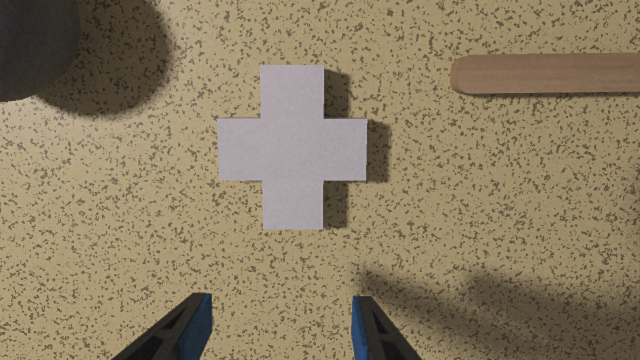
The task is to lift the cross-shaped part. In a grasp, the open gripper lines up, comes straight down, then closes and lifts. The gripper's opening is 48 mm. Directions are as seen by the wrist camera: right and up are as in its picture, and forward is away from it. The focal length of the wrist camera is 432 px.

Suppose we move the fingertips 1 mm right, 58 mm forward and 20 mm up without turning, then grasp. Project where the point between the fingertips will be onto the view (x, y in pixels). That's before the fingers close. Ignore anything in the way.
(294, 235)

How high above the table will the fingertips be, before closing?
22 mm

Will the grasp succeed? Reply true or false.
false

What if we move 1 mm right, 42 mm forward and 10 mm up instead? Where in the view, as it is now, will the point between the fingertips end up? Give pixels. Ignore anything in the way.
(293, 262)

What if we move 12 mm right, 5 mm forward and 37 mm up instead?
(315, 204)
